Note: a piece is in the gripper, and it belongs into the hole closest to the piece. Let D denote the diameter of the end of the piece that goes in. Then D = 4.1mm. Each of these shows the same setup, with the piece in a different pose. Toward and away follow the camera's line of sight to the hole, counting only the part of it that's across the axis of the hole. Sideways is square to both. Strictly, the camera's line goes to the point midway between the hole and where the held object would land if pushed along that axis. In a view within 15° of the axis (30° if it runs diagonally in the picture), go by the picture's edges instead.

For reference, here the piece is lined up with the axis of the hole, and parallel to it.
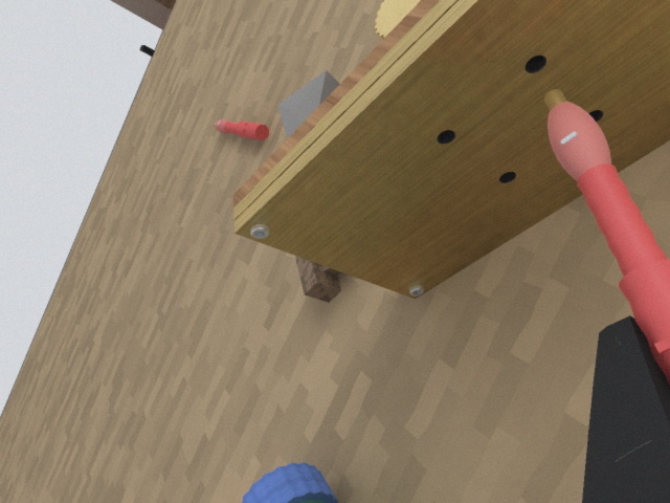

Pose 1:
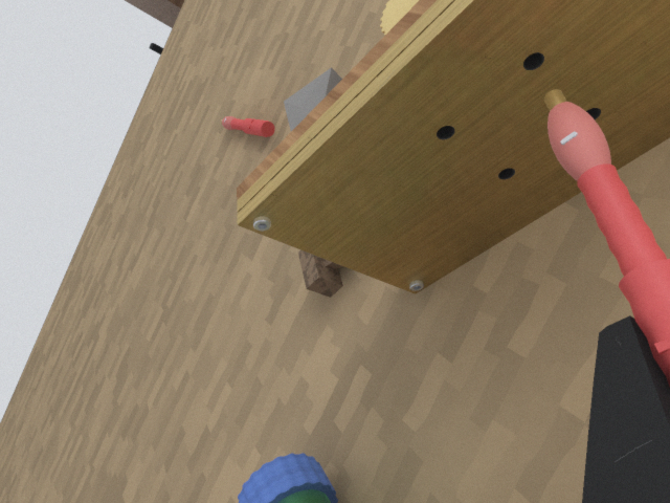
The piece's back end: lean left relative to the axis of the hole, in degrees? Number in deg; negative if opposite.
-1
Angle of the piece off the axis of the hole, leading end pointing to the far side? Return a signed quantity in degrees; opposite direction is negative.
-1
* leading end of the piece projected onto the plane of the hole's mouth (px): (533, 57)
